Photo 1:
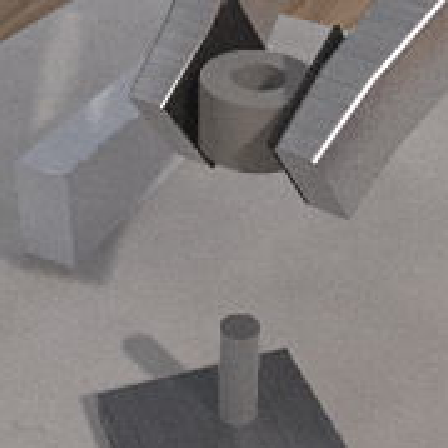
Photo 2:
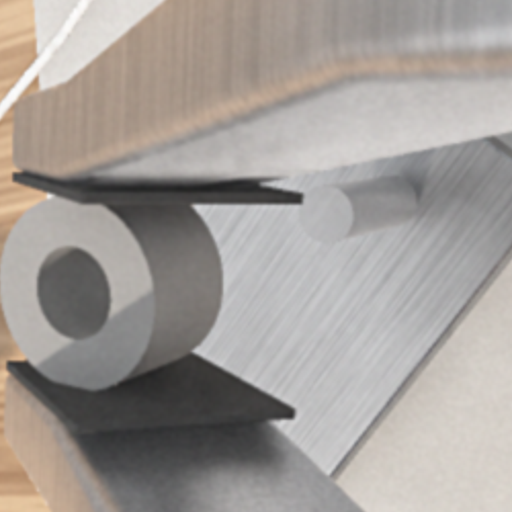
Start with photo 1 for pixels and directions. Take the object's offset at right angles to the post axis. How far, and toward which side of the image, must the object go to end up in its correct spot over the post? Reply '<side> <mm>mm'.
left 1.7mm

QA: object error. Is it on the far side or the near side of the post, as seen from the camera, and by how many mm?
Near side, 2.4 mm

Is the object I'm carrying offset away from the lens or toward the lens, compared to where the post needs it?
It's offset toward the lens.

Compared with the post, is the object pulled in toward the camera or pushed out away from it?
Pulled in

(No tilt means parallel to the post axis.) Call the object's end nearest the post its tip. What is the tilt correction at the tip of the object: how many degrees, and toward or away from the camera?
2.4° toward the camera

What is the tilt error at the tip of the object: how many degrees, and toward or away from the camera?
2.4° away from the camera

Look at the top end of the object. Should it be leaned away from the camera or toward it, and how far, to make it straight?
Away from the camera, 2.4 degrees
